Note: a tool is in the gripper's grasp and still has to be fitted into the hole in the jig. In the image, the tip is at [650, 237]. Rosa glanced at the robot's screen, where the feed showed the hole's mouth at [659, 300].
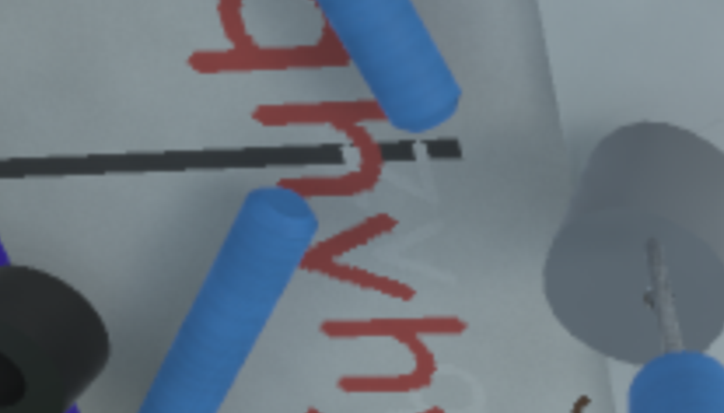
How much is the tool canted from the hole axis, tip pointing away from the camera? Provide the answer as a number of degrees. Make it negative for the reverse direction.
7.0
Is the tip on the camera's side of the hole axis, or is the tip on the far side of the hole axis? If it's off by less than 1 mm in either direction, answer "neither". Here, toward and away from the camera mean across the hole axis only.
Camera's side
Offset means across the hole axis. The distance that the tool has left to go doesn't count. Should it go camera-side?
No.
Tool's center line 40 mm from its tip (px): [681, 395]
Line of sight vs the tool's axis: 23.3 degrees
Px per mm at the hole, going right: 7.6
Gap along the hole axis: 1.2 mm
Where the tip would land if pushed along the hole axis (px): [652, 232]
